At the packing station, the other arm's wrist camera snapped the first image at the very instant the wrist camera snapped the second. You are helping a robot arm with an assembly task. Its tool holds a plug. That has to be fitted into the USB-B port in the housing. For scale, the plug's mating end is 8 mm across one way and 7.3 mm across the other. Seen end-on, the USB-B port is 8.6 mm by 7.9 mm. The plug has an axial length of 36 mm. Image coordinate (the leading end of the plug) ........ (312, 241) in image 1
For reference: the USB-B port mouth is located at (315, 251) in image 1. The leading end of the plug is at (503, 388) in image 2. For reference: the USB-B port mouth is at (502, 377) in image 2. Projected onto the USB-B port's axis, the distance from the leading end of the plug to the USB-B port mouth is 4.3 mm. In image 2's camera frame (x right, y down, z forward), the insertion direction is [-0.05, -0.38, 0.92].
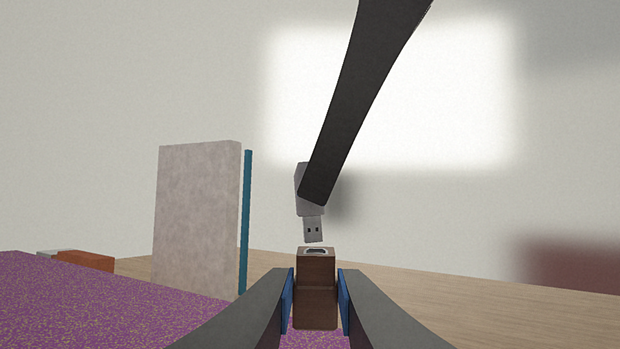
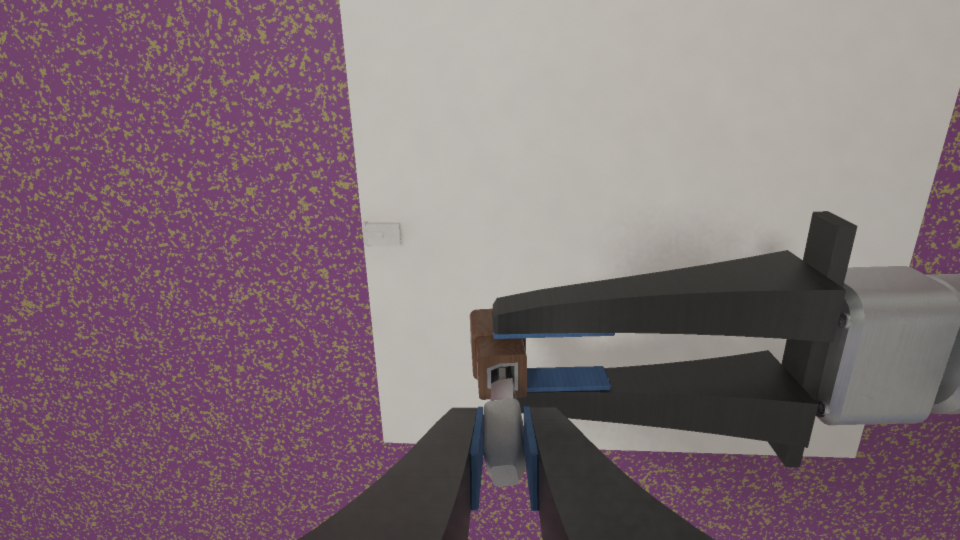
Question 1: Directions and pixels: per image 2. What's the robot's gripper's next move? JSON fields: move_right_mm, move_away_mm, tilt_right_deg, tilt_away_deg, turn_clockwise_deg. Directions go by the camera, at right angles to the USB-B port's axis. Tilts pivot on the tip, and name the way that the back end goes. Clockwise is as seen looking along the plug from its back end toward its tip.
{"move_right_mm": 0.4, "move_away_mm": -1.4, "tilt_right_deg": 5, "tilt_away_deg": -5, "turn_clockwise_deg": 9}
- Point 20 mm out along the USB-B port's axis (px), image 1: (316, 207)
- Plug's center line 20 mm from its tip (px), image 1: (309, 197)
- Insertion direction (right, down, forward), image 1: [-0.01, 1.00, 0.05]
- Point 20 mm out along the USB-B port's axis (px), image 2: (508, 414)
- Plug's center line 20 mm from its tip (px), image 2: (503, 432)
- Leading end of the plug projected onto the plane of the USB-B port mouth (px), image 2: (502, 381)
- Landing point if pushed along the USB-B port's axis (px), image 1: (312, 250)
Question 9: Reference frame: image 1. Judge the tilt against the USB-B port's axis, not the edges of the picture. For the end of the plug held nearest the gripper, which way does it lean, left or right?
left
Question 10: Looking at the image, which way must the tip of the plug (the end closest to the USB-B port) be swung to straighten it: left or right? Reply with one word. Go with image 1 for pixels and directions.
left
